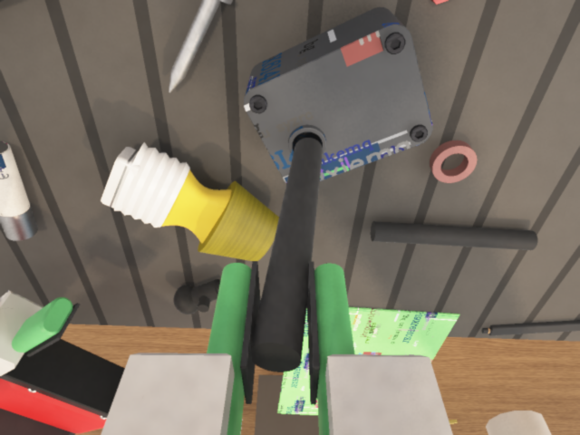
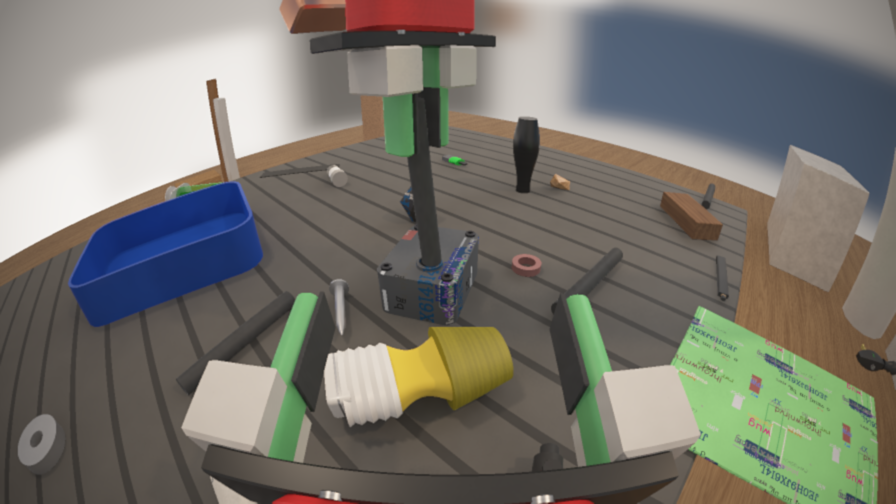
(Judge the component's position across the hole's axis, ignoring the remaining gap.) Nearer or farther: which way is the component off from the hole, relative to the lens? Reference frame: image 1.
Farther
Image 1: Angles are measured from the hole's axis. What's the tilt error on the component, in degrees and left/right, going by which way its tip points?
6° right
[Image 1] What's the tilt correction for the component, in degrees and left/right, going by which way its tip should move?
6° left
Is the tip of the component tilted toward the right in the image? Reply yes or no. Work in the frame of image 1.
yes
